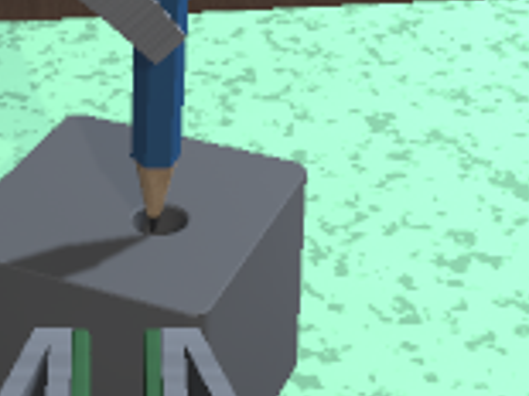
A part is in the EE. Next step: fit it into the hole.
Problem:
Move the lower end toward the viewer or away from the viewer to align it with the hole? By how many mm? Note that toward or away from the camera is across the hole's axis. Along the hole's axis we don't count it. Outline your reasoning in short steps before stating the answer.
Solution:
Lower end at [152, 230], hole at [159, 218]
Gap along the axis ≈ 0.7 mm
Pushed straight in, it lands at [152, 233]
Its miss has a component of 15.2 px toward the viewer
Scale that way ≈ 2.94 px/mm
Offset = 15.2 / 2.94 = 5.2 mm
Answer: Away, 5.2 mm
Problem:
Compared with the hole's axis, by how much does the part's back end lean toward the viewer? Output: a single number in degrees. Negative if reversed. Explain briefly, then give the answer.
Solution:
If it were straight, the part would be seen about 57° from end-on
It's seen about 52° from end-on
Its back end leans 57 - 52 = 5° toward the viewer, so its lower end points away from the viewer
Answer: 5
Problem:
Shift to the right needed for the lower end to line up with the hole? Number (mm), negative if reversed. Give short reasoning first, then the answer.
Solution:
Lower end at [152, 230], hole at [159, 218]
Gap along the axis ≈ 0.7 mm
Pushed straight in, it lands at [152, 233]
Its miss has a component of 6.5 px to the left
Scale that way ≈ 5.36 px/mm
Offset = 6.5 / 5.36 = 1.2 mm
Answer: 1.2
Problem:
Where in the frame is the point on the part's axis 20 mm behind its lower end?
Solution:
[156, 141]
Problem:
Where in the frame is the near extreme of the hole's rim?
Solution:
[159, 234]
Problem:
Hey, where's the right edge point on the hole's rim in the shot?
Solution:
[187, 218]
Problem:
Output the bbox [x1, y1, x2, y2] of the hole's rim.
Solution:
[131, 203, 187, 234]
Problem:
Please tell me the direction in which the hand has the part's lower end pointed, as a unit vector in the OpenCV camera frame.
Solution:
[-0.03, 0.85, 0.53]
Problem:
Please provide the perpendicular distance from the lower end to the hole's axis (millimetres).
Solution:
5.3 mm
